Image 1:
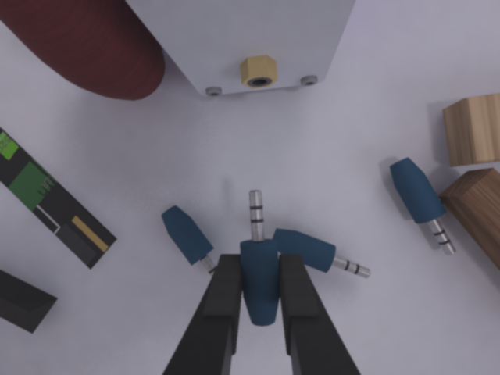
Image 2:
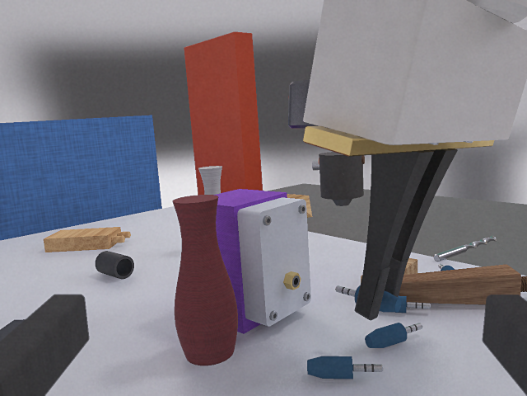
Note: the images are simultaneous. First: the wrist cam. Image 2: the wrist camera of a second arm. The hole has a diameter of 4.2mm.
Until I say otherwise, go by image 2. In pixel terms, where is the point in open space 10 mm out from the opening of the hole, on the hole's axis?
(309, 284)

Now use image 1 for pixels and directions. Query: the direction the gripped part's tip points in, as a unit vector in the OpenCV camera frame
[-0.06, -1.00, 0.00]

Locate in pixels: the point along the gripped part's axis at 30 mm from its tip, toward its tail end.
(262, 301)

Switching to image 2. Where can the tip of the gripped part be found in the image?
(336, 288)

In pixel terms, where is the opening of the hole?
(295, 281)

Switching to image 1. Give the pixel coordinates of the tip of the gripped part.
(255, 189)

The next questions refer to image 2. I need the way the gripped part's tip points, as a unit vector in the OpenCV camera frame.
[-0.74, -0.09, 0.67]

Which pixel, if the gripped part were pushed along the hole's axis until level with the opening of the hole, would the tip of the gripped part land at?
(292, 278)

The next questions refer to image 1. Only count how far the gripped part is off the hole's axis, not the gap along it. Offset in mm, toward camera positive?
3.0 mm

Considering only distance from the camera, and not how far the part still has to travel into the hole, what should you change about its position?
Move it farther from the camera

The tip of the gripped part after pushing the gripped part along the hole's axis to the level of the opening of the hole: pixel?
(246, 79)

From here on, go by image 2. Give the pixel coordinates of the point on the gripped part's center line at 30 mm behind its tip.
(388, 302)

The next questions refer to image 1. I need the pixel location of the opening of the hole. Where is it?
(259, 82)

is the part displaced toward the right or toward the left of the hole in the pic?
toward the left

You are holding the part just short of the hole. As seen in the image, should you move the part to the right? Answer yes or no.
Yes

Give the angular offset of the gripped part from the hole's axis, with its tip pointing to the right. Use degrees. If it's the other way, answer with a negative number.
1

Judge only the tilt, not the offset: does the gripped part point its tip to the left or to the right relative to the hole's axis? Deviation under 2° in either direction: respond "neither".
neither

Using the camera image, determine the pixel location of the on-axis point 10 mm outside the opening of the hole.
(262, 117)

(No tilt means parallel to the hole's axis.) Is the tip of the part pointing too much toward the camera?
Yes

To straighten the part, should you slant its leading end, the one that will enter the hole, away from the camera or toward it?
away

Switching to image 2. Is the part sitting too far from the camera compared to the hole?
No

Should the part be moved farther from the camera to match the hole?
Yes
